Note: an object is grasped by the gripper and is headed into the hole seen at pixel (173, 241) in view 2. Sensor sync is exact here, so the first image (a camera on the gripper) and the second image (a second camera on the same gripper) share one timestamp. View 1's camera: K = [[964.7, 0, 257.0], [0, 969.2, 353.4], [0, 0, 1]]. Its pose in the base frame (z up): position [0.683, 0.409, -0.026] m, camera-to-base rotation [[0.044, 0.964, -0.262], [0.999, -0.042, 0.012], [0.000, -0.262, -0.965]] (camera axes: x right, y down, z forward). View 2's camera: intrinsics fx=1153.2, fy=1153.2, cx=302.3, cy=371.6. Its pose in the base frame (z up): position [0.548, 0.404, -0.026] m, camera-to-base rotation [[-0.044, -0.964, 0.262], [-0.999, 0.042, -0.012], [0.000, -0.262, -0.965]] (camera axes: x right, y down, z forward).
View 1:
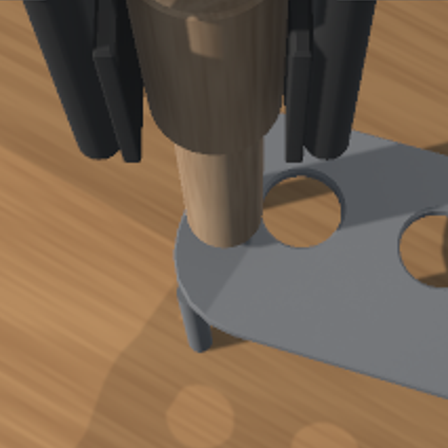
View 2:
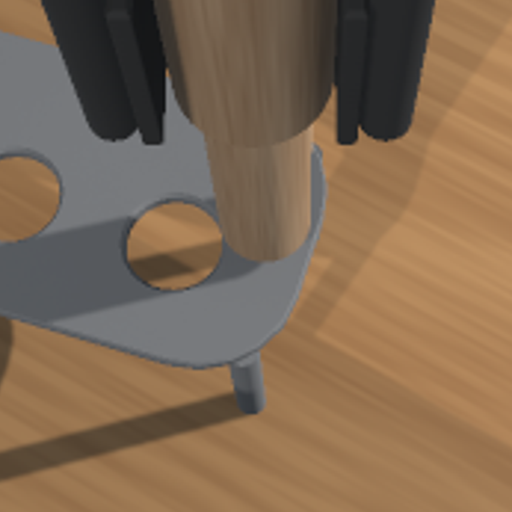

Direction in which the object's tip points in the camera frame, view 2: [0.00, 0.27, 0.96]
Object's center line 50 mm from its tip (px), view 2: (249, 28)
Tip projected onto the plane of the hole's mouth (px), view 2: (265, 227)
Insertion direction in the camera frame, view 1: [0.00, 0.26, 0.96]
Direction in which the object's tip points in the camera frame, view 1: [0.00, 0.25, 0.97]
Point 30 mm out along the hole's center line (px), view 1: (310, 126)
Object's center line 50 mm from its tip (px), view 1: (212, 56)
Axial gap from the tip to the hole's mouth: 3.2 mm
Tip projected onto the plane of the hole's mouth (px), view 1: (225, 219)
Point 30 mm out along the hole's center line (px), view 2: (147, 151)
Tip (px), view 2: (265, 219)
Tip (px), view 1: (224, 212)
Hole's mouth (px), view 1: (301, 208)
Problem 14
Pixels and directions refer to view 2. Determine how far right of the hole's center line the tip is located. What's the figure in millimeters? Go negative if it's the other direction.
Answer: 13.9
